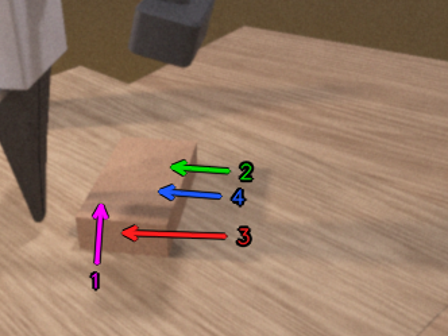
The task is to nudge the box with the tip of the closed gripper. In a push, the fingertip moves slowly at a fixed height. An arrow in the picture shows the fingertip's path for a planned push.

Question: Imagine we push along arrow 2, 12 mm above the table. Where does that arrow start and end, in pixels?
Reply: From (227, 171) to (173, 167)

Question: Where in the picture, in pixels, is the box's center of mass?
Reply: (142, 191)

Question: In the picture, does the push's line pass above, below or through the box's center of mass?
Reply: Above it

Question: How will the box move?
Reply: It slides, and turns counterclockwise by about 15° (seen from above).
